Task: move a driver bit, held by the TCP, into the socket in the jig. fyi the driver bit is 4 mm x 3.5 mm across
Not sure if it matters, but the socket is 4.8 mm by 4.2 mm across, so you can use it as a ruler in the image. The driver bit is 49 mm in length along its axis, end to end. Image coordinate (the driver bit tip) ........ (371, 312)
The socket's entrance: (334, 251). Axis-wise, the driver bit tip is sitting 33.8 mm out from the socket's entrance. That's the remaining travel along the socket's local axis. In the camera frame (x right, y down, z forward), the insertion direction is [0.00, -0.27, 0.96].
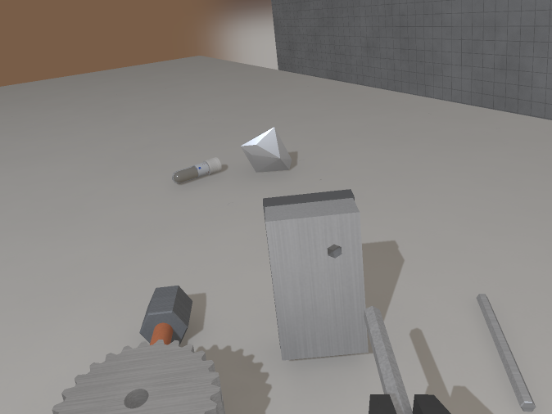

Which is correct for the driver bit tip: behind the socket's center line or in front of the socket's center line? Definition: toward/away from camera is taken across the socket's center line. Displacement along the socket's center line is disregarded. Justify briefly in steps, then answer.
Tip at (371, 312), socket at (334, 251)
Gap along the axis ≈ 33.8 mm
Pushed straight in, it lands at (344, 239)
Its miss has a component of 8.1 px toward the viewer
Scale that way ≈ 3.01 px/mm
Offset = 8.1 / 3.01 = 2.7 mm
Answer: In front

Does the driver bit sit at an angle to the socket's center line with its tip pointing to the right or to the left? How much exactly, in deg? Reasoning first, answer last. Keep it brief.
Tip at (371, 312)
20 mm back along its center line: (391, 381)
If it were straight, that would be at (396, 381)
The difference has a component of 5.1 px to the left
At about 5.44 px/mm, that's 5.1 / 5.44 = 0.9 mm
Its rear end leans asin(0.9 / 20) = 3° that way, so its tip points to the right
Answer: 3° right

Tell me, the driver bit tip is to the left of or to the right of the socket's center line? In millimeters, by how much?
3.9 mm right
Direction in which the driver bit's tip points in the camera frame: [0.05, -0.27, 0.96]
